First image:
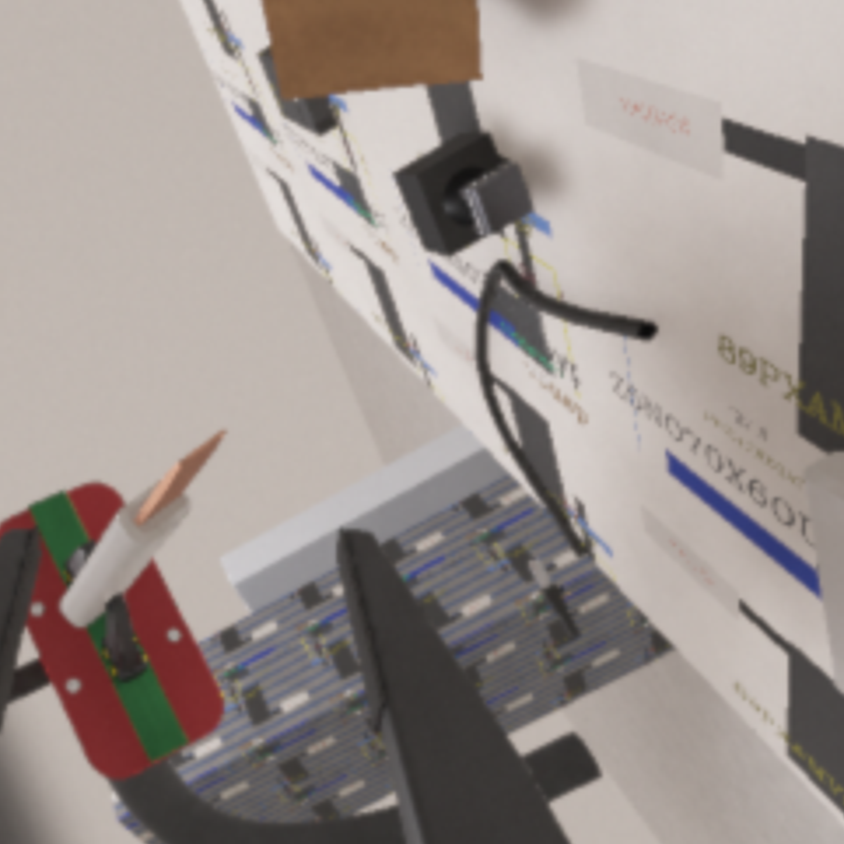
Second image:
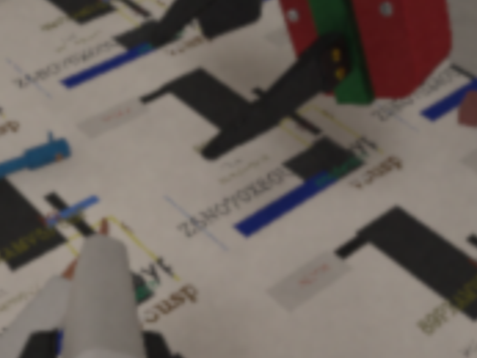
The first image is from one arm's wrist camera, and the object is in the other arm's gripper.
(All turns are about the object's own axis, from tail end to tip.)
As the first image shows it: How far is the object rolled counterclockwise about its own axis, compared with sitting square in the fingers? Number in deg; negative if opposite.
+15.1
